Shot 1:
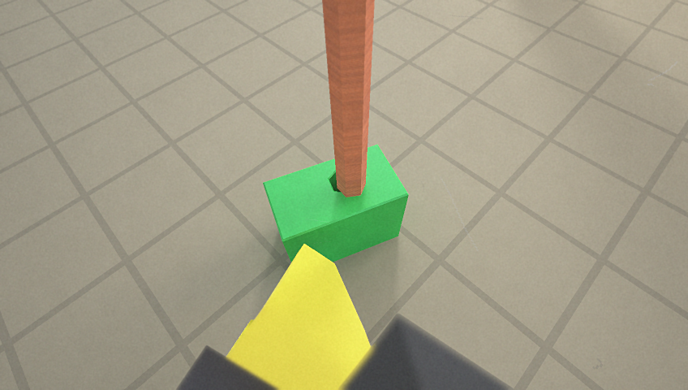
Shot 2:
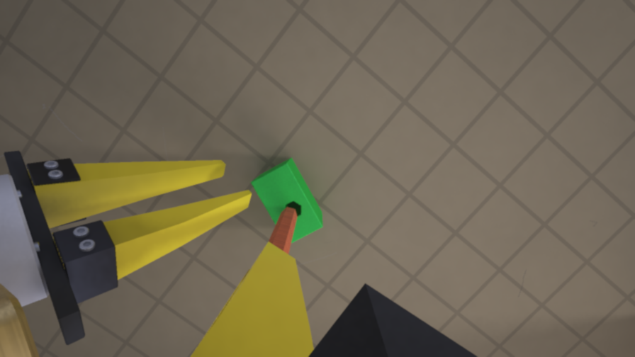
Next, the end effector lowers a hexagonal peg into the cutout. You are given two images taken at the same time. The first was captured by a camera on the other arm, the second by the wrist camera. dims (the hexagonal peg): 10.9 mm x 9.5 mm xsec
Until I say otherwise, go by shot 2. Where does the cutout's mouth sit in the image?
(292, 209)

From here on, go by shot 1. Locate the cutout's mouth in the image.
(343, 180)

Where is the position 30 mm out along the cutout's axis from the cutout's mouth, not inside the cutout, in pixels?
(341, 123)

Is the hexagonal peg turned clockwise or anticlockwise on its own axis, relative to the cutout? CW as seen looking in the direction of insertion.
Anticlockwise

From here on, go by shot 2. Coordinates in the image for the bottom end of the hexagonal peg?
(289, 214)

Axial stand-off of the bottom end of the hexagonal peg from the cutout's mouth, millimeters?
0 mm

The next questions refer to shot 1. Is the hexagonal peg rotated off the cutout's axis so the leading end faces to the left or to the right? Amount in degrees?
0°

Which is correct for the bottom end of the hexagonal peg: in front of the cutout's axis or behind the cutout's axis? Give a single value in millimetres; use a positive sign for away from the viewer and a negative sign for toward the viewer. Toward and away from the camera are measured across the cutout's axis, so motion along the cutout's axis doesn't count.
-3

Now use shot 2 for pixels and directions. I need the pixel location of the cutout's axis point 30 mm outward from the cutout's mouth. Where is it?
(288, 224)

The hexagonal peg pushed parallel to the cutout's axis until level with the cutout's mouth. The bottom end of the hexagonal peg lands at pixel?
(289, 214)

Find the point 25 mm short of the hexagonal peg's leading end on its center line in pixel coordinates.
(285, 227)

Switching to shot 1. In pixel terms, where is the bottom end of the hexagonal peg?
(351, 185)

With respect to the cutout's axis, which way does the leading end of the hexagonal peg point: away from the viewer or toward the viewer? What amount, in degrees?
0°

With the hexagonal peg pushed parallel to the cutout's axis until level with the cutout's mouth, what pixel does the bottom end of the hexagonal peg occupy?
(351, 186)

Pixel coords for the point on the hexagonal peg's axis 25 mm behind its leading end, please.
(350, 140)
